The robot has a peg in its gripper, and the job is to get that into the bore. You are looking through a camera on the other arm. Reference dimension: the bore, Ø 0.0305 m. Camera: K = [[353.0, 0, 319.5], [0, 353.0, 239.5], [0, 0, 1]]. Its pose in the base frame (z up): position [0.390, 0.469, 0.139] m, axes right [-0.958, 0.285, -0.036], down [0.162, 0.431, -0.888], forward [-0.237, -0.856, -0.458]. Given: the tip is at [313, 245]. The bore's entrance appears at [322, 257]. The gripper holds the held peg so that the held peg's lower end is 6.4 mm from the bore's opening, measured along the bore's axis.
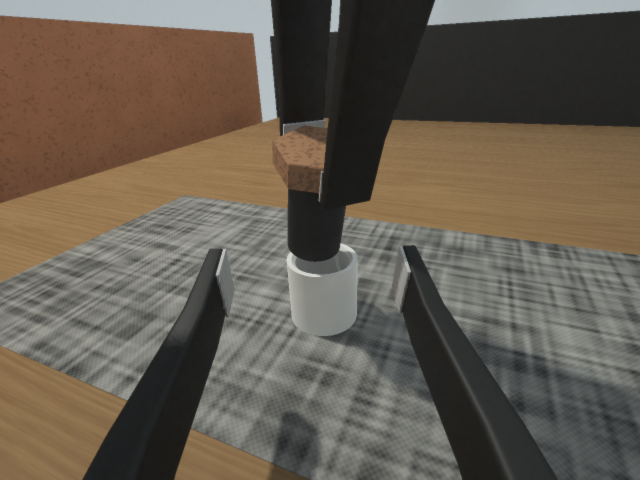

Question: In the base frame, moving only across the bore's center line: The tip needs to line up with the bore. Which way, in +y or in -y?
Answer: +y

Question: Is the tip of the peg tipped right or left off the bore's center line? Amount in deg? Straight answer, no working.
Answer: left, 6 degrees

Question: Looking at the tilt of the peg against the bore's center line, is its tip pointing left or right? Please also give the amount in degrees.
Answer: left, 6 degrees

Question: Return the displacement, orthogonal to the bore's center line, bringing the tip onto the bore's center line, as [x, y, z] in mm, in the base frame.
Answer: [-3.5, 3.9, 0.0]

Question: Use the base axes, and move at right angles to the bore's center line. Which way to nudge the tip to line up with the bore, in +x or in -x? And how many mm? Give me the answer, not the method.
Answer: -x, 3.5 mm

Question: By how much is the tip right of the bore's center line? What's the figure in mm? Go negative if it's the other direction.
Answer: -4.4

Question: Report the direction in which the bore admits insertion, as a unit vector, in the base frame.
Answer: [0.00, 0.00, -1.00]

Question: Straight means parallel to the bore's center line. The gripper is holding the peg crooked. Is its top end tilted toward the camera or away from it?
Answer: toward

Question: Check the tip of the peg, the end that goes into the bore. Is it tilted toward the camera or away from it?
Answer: Away from it

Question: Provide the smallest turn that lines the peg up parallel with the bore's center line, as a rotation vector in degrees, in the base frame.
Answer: [15, 2, 0]
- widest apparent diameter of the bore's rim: 54 px
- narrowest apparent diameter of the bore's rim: 27 px
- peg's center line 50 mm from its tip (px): [320, 166]
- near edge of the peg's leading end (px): [313, 261]
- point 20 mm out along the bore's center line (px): [320, 225]
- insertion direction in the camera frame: [0.04, 0.89, 0.46]
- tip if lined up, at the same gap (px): [321, 247]
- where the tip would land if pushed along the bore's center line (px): [314, 255]
